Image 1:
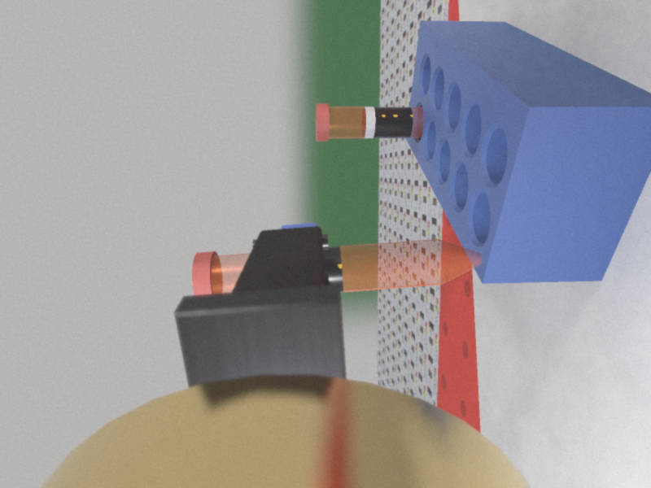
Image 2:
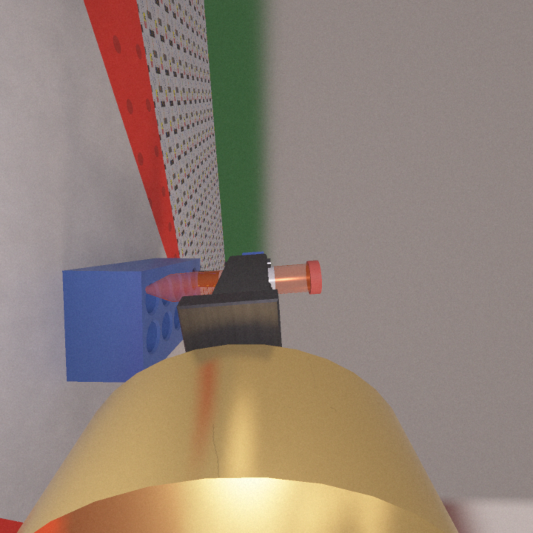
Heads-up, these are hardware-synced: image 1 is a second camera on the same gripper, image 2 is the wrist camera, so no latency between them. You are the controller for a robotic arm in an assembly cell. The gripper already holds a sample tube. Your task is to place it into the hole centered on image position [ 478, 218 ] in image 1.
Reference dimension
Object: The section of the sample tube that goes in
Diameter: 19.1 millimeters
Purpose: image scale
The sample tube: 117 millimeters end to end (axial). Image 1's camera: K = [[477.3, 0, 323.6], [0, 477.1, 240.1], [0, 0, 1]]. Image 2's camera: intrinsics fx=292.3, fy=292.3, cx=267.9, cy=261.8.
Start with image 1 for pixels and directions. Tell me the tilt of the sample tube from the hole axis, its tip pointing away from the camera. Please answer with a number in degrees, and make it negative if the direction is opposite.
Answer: -4

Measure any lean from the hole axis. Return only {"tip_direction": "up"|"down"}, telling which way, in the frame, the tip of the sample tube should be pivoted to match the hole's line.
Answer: {"tip_direction": "down"}

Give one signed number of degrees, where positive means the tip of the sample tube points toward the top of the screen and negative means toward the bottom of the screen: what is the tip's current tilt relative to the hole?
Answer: 3

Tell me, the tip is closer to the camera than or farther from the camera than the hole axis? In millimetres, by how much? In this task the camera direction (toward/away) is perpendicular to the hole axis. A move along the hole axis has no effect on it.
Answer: Closer, 9.2 mm

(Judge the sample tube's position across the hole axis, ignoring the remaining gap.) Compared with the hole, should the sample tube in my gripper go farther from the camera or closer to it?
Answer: It should go farther from the camera.
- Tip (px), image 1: [480, 258]
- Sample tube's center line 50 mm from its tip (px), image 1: [360, 267]
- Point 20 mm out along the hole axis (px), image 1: [433, 218]
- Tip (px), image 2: [146, 289]
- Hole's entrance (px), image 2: [152, 298]
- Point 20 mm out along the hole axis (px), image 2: [179, 298]
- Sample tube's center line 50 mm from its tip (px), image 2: [220, 284]
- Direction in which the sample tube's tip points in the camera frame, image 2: [-1.00, 0.08, 0.00]
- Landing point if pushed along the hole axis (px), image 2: [142, 289]
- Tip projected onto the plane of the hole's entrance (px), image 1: [487, 258]
